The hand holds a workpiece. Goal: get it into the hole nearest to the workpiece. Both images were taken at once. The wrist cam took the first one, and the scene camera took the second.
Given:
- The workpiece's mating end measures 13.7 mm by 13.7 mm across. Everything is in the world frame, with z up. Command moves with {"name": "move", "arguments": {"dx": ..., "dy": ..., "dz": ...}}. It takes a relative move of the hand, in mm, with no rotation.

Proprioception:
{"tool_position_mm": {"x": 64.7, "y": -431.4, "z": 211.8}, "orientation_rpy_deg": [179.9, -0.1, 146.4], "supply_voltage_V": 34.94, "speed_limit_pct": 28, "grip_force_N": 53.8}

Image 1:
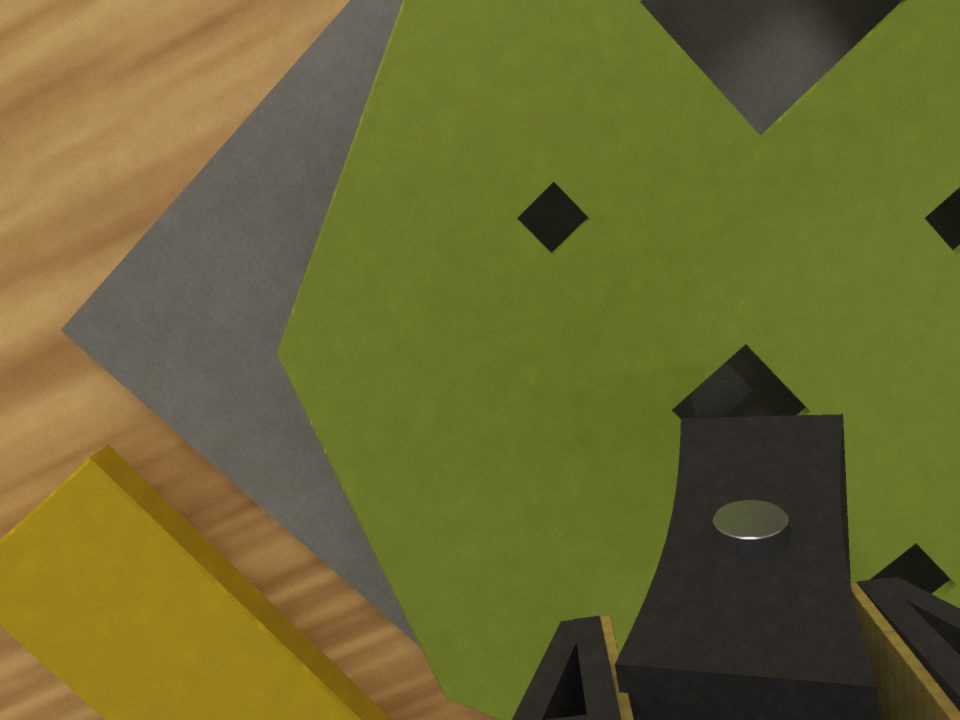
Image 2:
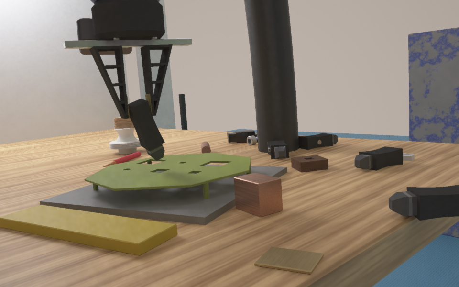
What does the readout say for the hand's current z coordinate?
211.8 mm
